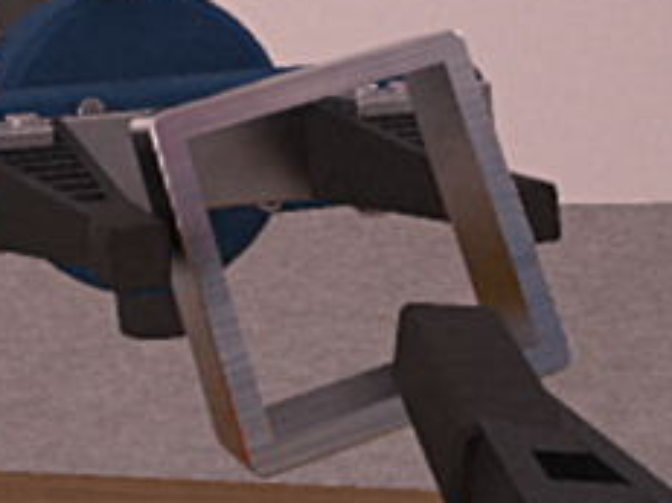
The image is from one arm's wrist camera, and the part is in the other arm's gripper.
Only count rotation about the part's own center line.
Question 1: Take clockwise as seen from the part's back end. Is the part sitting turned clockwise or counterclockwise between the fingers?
Clockwise

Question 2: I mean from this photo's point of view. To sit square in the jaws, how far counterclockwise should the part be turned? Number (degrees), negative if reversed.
-11

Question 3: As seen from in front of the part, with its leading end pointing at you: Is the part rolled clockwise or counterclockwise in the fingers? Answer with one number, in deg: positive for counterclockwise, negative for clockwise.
11

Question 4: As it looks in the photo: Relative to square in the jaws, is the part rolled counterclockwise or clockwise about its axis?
Counterclockwise

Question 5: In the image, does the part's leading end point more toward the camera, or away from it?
Toward
